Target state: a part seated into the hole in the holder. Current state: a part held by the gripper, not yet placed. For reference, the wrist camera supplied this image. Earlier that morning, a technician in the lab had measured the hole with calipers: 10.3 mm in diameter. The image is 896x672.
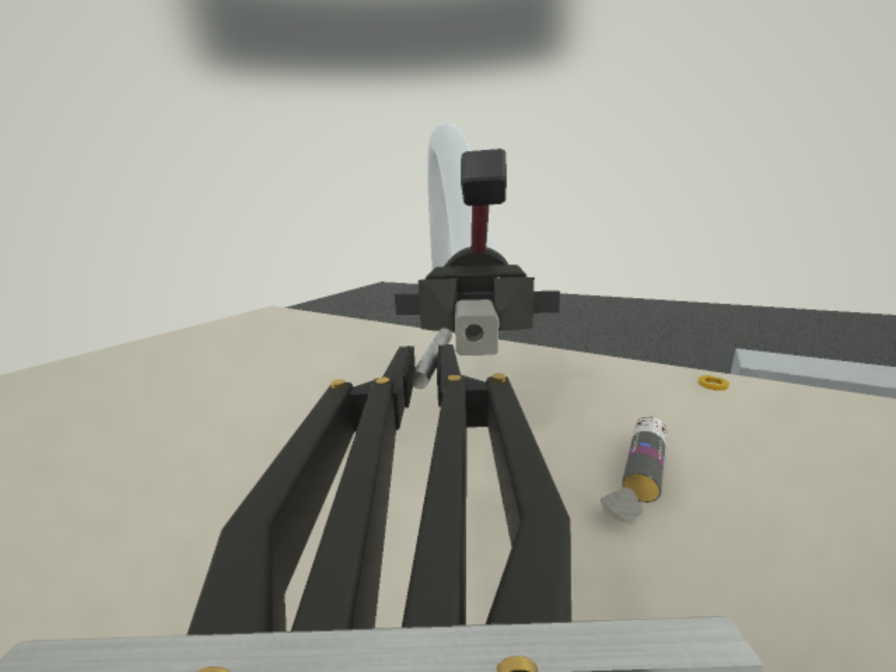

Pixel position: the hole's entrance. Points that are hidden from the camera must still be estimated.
(474, 333)
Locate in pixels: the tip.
(444, 335)
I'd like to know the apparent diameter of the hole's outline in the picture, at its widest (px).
19
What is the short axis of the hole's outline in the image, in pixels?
18
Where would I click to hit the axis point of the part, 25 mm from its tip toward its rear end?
(433, 354)
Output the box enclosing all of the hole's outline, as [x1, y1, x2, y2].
[464, 324, 483, 342]
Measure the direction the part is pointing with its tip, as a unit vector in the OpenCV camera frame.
[0.20, -0.37, 0.91]
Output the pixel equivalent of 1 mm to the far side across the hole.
1.7
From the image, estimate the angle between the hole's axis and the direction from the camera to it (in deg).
17
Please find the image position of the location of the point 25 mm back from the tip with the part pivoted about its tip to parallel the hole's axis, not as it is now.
(442, 350)
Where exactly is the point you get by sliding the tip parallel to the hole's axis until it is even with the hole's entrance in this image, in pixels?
(445, 333)
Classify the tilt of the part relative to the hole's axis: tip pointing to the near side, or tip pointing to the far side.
near side
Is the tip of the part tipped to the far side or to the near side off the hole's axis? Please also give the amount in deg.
5 degrees to the near side
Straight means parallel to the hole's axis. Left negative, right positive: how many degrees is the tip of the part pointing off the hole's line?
10°
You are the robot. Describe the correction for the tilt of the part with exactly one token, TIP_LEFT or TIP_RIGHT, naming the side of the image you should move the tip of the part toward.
TIP_LEFT
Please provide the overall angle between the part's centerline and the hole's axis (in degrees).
11
